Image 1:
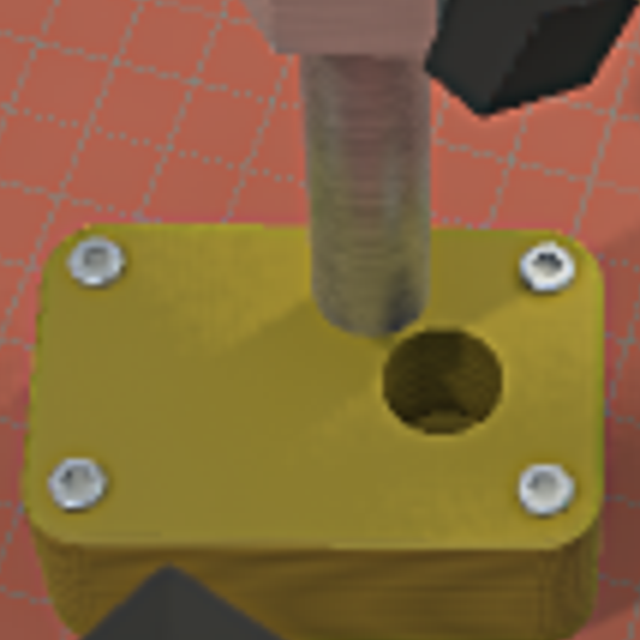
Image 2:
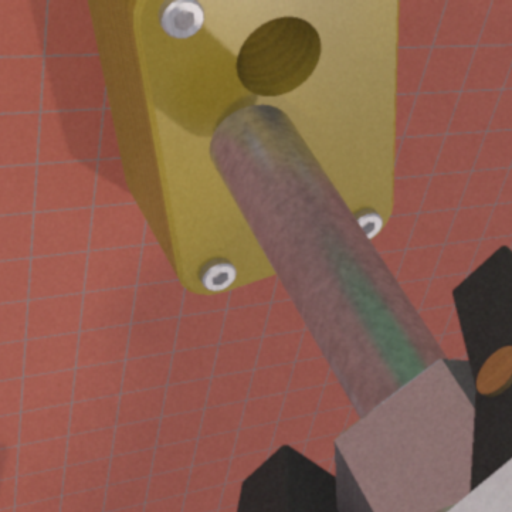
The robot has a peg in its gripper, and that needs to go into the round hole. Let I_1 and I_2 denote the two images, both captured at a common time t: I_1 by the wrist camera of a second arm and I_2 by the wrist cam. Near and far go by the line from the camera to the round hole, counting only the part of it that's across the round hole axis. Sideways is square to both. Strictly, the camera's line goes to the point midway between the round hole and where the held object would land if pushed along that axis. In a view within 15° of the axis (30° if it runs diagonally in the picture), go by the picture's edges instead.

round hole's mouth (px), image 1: (442, 381)
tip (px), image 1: (372, 285)
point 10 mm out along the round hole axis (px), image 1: (440, 328)
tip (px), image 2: (252, 142)
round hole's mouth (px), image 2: (279, 57)
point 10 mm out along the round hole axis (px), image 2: (312, 103)
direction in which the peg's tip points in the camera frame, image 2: [-0.46, -0.71, 0.54]
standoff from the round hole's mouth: 6 mm
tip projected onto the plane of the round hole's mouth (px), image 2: (233, 114)
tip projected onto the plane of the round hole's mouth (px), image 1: (374, 317)
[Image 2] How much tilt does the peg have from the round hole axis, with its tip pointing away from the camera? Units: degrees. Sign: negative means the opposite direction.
2
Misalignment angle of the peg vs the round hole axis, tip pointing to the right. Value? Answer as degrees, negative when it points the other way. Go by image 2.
1
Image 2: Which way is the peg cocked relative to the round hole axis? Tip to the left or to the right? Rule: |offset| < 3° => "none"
none
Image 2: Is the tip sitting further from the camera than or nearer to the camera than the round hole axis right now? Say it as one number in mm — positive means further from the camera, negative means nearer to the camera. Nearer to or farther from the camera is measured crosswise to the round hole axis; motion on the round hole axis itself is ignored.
3
